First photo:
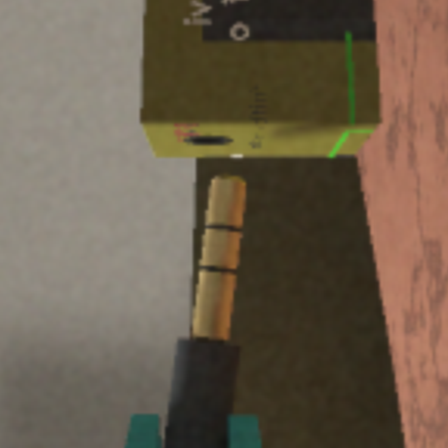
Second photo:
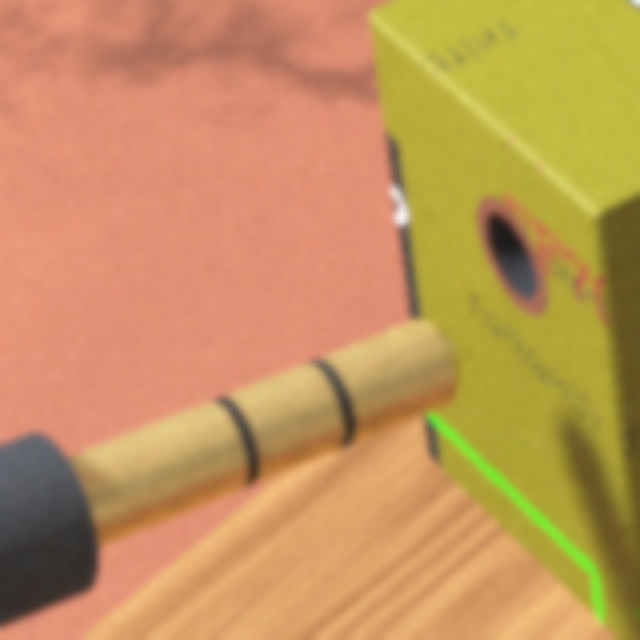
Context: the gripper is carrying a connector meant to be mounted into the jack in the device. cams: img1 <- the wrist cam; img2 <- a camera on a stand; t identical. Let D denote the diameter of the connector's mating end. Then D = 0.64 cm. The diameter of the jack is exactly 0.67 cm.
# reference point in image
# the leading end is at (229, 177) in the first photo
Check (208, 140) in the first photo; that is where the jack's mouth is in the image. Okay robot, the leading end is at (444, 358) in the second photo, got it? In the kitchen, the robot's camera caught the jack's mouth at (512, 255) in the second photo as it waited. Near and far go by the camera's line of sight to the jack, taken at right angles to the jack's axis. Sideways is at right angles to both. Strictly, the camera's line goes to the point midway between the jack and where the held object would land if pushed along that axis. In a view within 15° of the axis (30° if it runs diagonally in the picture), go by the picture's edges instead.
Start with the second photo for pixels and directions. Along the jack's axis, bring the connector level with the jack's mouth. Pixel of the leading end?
(532, 312)
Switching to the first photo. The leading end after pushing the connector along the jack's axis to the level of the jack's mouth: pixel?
(229, 138)
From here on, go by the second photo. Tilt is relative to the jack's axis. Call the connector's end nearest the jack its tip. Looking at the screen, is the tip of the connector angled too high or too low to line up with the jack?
Too low
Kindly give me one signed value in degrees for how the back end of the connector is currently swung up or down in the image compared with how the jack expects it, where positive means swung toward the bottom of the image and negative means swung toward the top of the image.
-5°
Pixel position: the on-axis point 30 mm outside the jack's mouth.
(137, 447)
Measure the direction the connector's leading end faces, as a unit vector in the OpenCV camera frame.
[0.78, -0.22, 0.58]
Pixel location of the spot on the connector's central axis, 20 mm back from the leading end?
(191, 459)
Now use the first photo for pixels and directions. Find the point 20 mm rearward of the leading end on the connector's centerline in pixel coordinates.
(216, 286)
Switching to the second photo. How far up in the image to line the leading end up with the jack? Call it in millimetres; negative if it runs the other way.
4
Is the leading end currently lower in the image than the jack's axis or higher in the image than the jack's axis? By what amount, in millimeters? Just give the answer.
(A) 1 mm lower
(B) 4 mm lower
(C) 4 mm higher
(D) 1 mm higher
B
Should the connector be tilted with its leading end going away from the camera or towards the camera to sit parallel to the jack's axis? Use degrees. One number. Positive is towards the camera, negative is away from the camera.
5
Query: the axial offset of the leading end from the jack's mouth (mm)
7
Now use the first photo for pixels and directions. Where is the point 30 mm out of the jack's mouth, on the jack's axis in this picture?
(207, 302)
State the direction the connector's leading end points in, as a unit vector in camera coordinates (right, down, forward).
[0.12, -0.94, 0.33]
